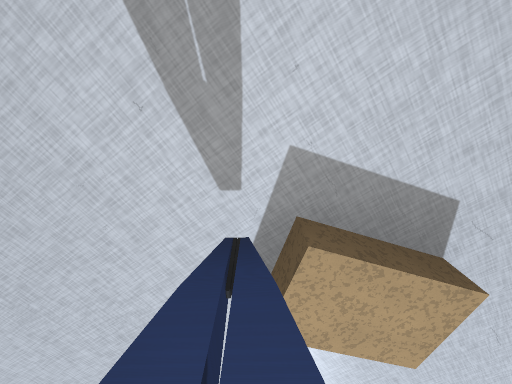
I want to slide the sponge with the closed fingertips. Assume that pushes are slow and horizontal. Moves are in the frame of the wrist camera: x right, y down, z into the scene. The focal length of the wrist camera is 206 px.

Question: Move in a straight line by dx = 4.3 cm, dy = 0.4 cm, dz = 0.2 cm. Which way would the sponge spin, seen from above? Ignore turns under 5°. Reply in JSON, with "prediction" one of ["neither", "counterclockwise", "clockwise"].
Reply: {"prediction": "clockwise"}

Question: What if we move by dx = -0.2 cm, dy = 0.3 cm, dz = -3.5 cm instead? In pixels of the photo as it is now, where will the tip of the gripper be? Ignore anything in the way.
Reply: (222, 276)

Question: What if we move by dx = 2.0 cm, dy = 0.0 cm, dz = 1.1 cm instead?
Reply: (274, 235)

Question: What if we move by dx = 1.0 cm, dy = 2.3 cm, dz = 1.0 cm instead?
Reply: (257, 279)
